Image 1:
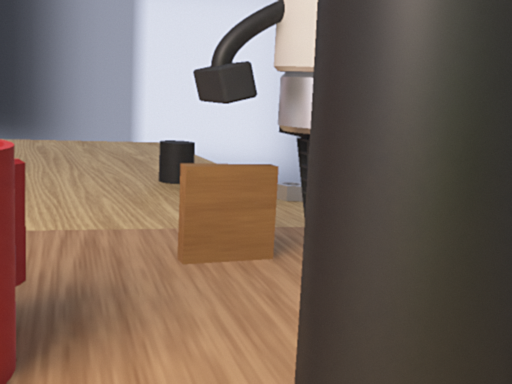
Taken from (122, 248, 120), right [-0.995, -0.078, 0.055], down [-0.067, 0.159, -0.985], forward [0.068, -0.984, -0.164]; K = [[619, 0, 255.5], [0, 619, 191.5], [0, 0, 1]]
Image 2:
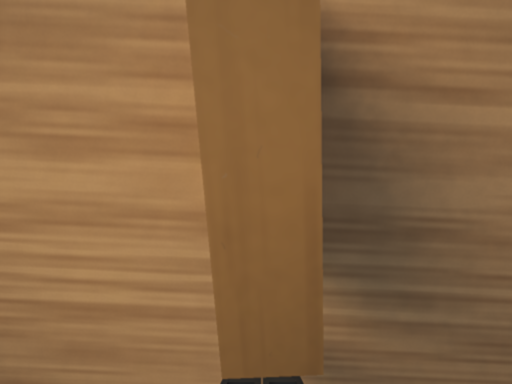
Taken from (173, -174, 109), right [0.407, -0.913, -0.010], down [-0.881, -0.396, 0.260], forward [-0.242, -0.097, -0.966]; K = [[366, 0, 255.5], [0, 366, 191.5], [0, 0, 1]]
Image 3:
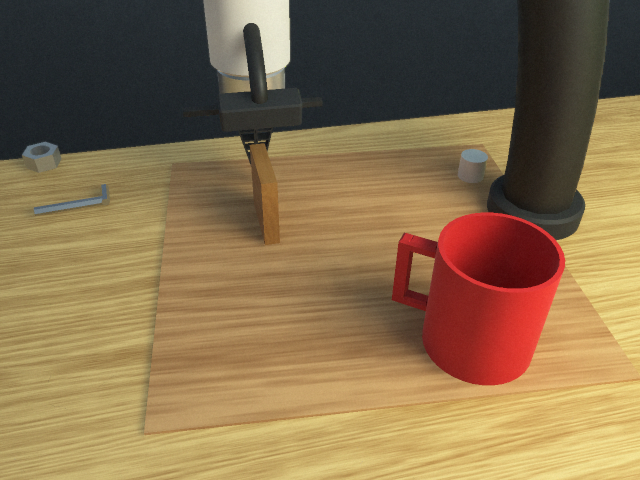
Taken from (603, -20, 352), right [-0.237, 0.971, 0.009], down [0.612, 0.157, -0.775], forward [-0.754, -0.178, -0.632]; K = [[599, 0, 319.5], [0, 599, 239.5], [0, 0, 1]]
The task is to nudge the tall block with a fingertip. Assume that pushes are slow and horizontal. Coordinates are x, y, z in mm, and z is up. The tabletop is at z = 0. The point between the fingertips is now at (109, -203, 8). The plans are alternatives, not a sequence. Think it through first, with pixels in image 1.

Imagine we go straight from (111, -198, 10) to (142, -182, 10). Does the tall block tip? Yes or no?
Center of mass: (228, 212)
Path: (309, 243) to (265, 245)
The push is 10 mm up, and the edge of the base is 34 mm past the center of mass.
Tipping takes table friction over about 3.4, and most tables have less.
Answer: No

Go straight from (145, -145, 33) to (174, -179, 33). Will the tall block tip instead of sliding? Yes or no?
Center of mass: (228, 212)
Path: (259, 224) to (222, 211)
The push is 33 mm up, and the edge of the base is 8 mm past the center of mass.
Tipping takes table friction over about 0.2, and most tables have more.
Answer: Yes

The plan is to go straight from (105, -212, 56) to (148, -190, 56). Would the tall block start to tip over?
Center of mass: (228, 212)
Path: (321, 179) to (262, 179)
The push is 56 mm up, and the edge of the base is 34 mm past the center of mass.
Tipping takes table friction over about 0.6, and most tables have less.
Answer: No.
